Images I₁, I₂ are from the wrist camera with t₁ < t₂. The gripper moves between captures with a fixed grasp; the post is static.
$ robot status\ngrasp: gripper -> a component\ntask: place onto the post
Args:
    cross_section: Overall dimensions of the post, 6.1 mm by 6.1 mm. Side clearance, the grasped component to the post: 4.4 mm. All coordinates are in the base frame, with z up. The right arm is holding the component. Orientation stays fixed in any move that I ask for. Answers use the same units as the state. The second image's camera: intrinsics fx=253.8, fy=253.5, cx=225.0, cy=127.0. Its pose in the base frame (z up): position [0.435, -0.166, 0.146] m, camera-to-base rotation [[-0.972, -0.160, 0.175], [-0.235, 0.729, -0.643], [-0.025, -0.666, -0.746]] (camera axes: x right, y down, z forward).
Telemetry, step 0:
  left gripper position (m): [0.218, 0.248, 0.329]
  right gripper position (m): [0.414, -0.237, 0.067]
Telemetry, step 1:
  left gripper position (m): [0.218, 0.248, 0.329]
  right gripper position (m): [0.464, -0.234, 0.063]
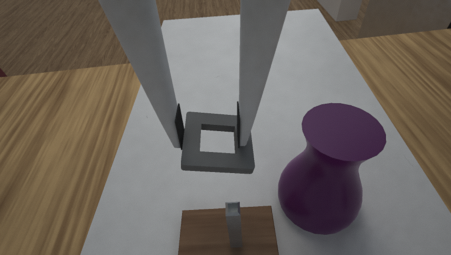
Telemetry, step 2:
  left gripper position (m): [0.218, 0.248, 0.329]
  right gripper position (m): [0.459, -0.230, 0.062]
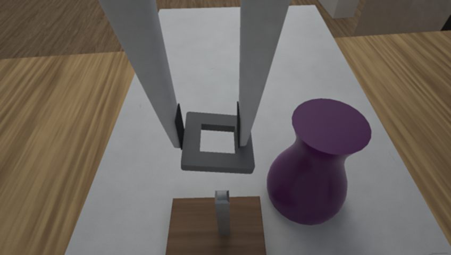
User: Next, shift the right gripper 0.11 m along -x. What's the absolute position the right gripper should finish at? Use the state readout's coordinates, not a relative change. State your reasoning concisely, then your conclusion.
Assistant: Now at [0.459, -0.230, 0.062]
Move by [-0.110, 0.000, 0.000]
x: 0.459 - 0.110 = 0.349
y: -0.230 + 0.000 = -0.230
z: 0.062 + 0.000 = 0.062
Answer: [0.349, -0.230, 0.062]

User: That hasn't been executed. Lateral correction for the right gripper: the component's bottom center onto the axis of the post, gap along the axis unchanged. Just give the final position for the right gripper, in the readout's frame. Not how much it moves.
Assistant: [0.453, -0.214, 0.062]
